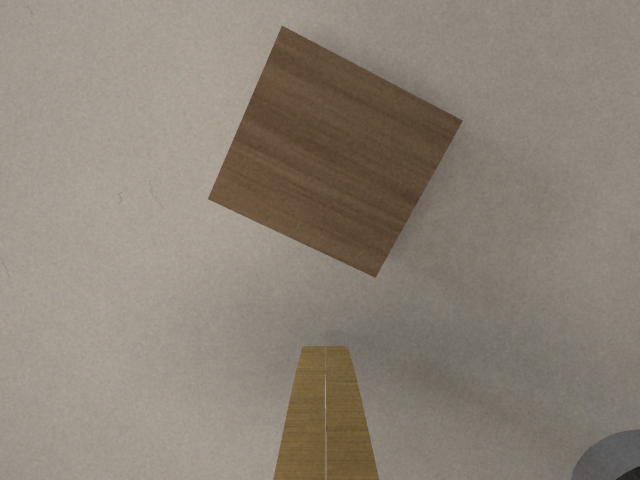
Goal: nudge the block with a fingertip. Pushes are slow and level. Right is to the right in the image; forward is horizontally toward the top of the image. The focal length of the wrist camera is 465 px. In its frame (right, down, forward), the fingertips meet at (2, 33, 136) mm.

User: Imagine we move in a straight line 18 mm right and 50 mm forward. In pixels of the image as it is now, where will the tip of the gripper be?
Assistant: (393, 180)

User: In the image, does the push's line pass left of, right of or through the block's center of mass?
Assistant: Right of it

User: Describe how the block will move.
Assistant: It slides, and turns counterclockwise by about 35° (seen from above).
